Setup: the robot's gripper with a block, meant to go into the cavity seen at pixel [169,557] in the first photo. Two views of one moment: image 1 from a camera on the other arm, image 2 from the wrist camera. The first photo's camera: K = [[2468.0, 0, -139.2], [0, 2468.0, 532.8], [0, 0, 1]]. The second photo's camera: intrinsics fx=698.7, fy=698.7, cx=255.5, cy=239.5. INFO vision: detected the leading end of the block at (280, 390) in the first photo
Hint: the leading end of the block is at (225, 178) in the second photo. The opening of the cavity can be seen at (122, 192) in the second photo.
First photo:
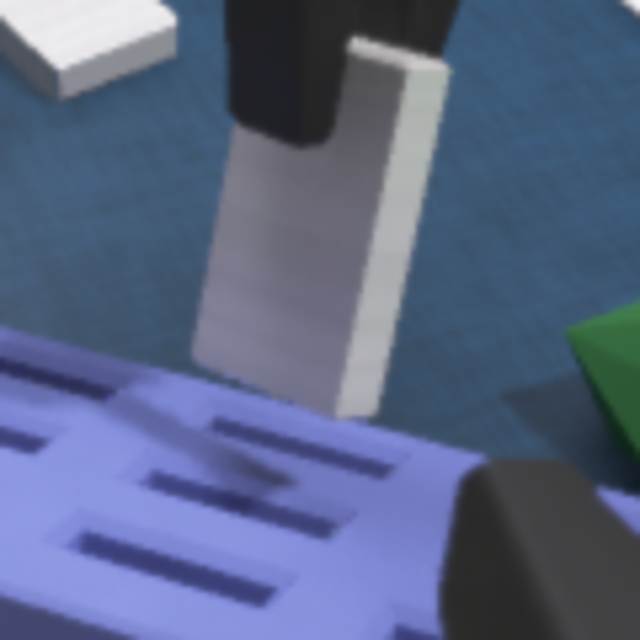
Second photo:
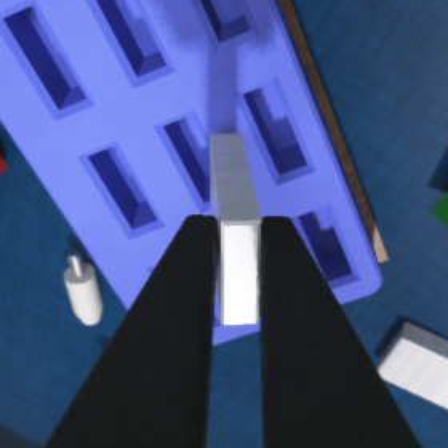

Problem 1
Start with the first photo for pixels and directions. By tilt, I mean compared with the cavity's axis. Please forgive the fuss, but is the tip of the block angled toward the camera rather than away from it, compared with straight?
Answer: Yes

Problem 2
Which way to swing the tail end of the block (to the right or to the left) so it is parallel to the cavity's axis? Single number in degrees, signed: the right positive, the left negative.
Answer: -1.5

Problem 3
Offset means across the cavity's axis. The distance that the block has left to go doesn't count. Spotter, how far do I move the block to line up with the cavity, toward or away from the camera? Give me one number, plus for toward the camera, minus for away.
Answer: +28.4 mm

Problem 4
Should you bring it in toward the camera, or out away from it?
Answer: In toward the camera

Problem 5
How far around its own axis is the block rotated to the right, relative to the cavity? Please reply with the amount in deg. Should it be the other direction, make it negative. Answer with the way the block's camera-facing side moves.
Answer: -24.1

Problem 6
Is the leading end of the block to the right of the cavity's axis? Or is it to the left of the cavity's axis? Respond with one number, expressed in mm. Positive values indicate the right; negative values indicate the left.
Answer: 9.8

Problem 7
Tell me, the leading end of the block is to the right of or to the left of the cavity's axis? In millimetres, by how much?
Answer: right, 9.8 mm
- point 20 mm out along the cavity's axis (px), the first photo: (194, 399)
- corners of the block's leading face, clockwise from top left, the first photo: (197, 364), (231, 360), (366, 417), (333, 422)
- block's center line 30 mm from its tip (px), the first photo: (328, 153)
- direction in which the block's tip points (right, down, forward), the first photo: [-0.13, 0.93, 0.35]
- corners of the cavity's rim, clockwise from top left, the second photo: (85, 159), (113, 148), (157, 223), (131, 233)
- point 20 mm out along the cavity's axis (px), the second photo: (110, 233)
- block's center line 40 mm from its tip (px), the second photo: (239, 266)
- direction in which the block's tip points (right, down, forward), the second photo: [-0.11, -0.52, 0.85]
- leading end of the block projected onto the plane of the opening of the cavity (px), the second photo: (226, 156)
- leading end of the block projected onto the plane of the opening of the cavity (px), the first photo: (265, 475)

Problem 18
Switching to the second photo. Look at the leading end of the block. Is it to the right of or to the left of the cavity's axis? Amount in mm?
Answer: right, 25.2 mm

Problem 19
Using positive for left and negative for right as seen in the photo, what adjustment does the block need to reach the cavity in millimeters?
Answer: +25.2 mm

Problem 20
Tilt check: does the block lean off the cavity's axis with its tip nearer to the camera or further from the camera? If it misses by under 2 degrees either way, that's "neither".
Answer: further

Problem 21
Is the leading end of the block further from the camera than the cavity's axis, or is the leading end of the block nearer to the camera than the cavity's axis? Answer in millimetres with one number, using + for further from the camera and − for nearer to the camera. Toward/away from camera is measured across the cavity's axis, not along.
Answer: -16.4

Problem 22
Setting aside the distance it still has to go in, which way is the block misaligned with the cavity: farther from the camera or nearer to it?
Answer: Nearer
